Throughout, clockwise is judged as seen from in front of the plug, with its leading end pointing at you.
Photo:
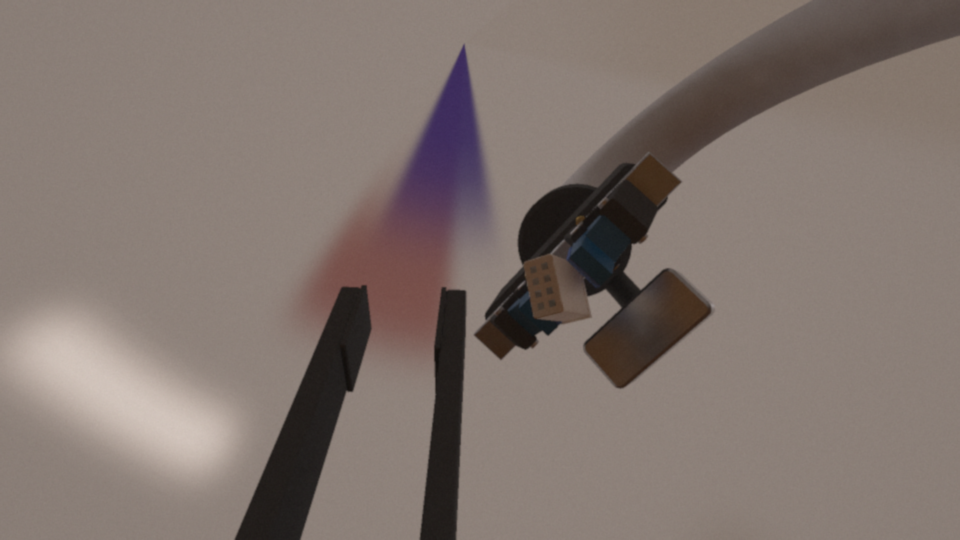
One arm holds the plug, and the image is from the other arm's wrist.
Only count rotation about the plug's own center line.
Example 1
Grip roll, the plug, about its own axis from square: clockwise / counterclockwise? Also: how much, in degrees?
29 degrees clockwise
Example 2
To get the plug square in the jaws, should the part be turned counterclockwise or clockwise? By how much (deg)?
29 degrees counterclockwise
